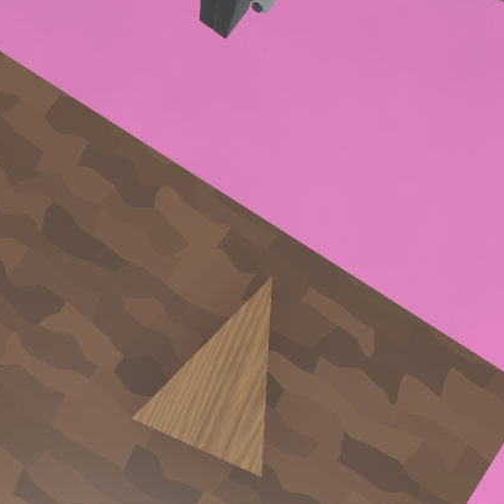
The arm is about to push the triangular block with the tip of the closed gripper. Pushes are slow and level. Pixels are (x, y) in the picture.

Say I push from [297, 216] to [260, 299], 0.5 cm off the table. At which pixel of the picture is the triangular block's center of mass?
[220, 389]

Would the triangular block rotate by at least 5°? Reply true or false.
false
